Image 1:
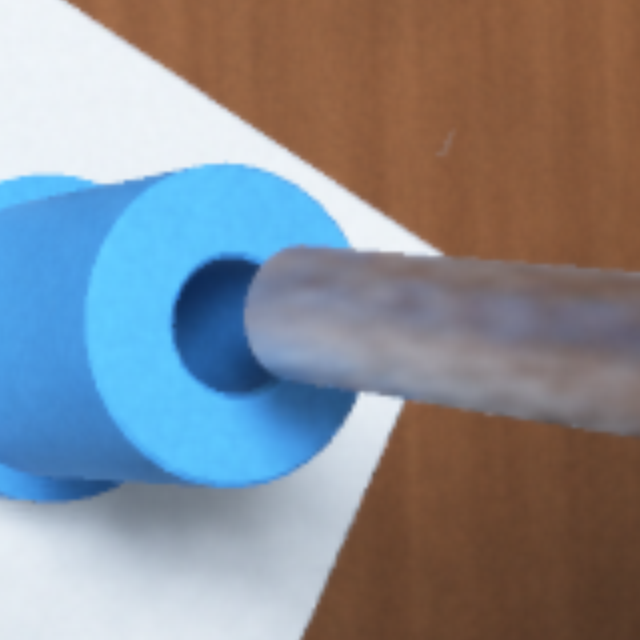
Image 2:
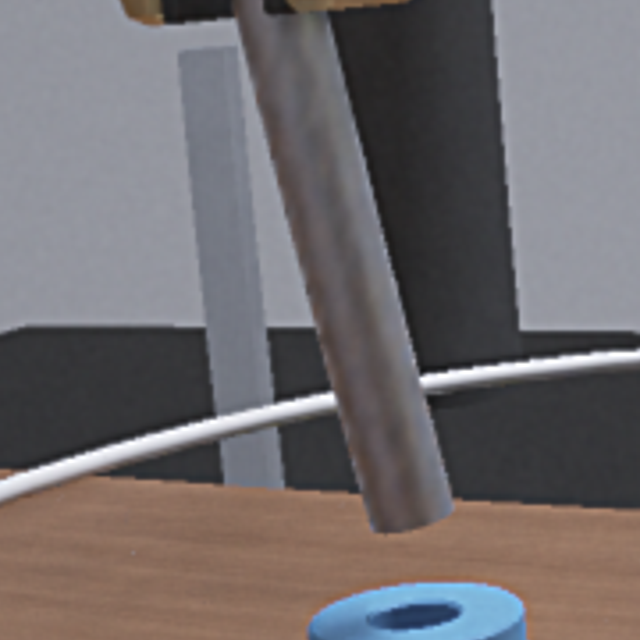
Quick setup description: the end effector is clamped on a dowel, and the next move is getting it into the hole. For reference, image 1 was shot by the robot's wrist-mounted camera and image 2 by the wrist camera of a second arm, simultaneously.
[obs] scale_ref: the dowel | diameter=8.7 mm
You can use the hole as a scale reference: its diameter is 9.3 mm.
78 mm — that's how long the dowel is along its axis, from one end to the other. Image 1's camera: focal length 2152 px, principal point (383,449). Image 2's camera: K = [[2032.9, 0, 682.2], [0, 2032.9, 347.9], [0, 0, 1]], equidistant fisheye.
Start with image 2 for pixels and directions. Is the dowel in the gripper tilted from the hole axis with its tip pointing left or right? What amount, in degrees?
9° right

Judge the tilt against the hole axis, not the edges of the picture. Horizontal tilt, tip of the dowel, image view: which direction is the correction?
Left

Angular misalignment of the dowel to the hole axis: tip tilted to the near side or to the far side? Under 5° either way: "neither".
neither

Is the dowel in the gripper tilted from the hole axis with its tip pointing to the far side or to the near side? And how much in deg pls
1° to the far side

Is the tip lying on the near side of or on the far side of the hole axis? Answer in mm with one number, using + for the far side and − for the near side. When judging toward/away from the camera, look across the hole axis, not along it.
+0.4

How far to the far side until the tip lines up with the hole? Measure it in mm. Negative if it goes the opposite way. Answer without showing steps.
-0.4
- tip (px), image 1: (300,313)
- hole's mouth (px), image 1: (236,325)
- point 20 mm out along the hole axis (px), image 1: (397,314)
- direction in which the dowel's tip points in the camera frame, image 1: [-0.62, -0.12, 0.77]
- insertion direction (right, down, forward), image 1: [-0.54, -0.02, 0.84]
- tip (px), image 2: (412,517)
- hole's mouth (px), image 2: (414,614)
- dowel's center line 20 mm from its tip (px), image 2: (361,327)
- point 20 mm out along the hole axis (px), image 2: (393,421)
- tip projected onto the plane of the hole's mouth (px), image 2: (423,612)
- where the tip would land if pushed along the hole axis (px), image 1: (226,318)

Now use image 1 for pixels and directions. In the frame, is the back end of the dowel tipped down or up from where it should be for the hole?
down

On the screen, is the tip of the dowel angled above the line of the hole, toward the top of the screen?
Yes
